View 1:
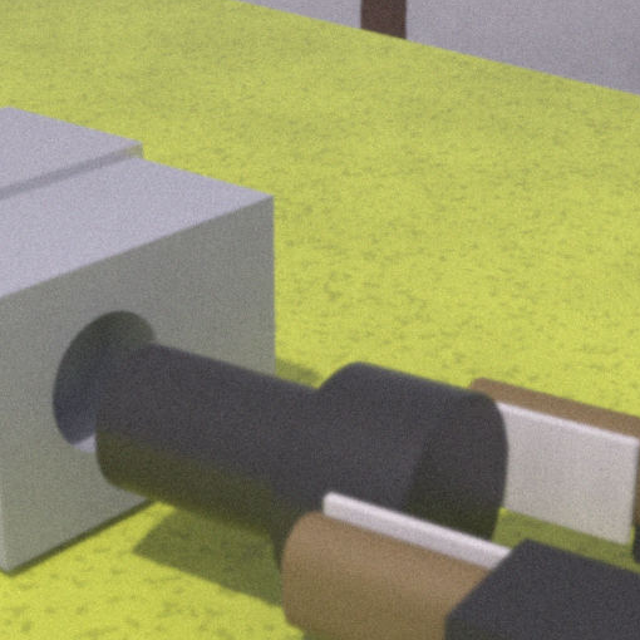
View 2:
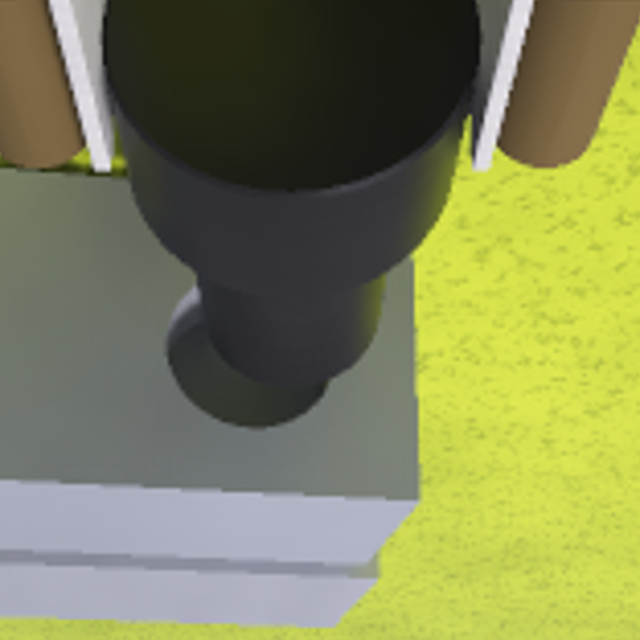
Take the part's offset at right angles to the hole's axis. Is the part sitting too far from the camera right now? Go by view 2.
Yes

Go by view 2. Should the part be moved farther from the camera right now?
No

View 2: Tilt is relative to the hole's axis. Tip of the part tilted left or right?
Right

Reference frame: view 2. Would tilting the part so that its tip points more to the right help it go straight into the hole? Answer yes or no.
no

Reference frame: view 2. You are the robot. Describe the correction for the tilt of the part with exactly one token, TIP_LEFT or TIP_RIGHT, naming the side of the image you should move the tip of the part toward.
TIP_LEFT

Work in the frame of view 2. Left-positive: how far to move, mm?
3.3 mm

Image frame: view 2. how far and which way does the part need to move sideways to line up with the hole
3.3 mm left

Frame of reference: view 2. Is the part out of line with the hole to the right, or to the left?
right
